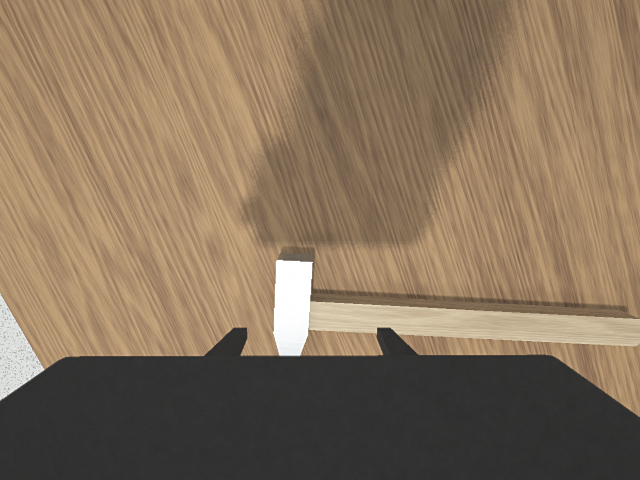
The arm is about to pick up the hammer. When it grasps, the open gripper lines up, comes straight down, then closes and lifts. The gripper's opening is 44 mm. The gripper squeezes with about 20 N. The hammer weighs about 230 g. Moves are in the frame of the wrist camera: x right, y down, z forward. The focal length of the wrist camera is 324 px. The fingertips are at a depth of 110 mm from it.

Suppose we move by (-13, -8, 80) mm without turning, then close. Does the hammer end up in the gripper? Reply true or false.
true

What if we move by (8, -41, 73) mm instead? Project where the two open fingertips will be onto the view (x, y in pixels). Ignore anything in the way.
(290, 222) and (368, 222)

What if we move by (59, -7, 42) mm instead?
(393, 292) and (486, 292)

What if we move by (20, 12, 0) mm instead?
(306, 368) and (435, 368)

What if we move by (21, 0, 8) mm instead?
(310, 326) and (431, 326)
